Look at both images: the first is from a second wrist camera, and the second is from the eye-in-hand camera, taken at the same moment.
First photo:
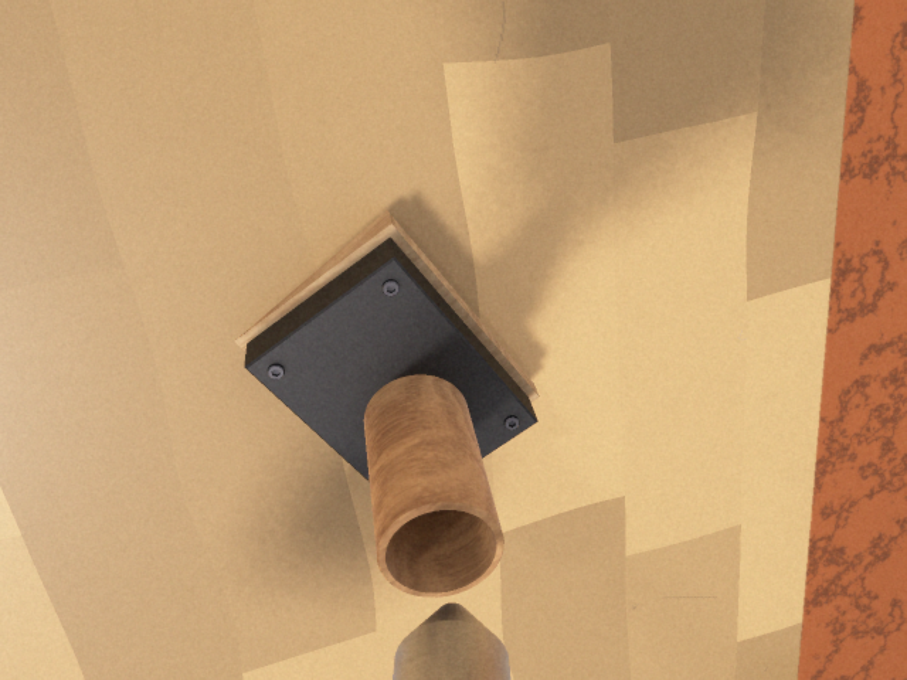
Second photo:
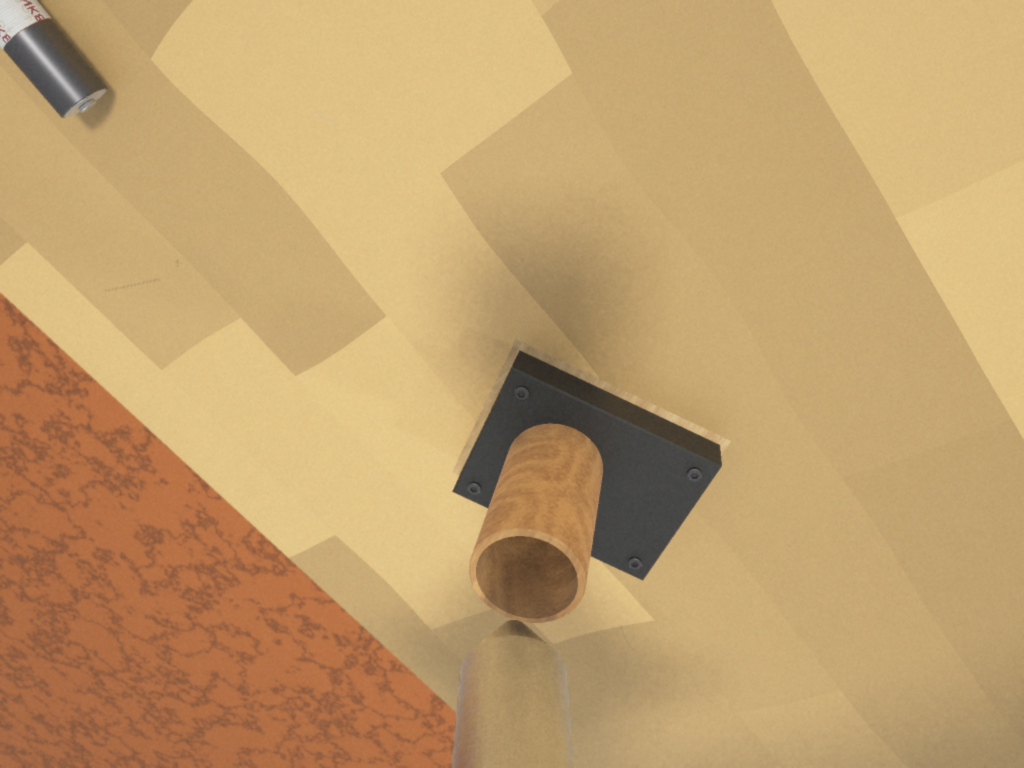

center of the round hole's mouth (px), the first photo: (441, 552)
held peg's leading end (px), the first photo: (452, 613)
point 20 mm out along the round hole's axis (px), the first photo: (454, 625)
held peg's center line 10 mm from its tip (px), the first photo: (451, 652)
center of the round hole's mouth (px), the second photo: (526, 578)
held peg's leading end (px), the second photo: (513, 630)
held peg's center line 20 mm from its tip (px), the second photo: (513, 704)
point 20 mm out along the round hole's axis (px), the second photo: (510, 640)
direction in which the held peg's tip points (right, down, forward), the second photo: [0.01, -0.44, 0.90]
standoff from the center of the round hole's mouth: 17.0 mm
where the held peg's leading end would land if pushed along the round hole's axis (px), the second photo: (526, 578)
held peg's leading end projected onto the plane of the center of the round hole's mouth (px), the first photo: (441, 552)

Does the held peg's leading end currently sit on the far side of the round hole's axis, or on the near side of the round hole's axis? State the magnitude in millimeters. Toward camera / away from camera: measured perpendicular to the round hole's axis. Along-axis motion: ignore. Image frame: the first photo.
0.0 mm

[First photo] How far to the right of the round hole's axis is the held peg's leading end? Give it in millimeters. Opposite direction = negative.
-0.1

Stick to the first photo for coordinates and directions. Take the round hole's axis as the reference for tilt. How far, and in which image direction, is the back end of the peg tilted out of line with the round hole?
8° to the left

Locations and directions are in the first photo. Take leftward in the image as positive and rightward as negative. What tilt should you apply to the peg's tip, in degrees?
8°

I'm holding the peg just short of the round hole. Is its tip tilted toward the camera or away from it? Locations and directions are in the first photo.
Away from the camera.

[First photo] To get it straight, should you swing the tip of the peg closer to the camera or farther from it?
closer
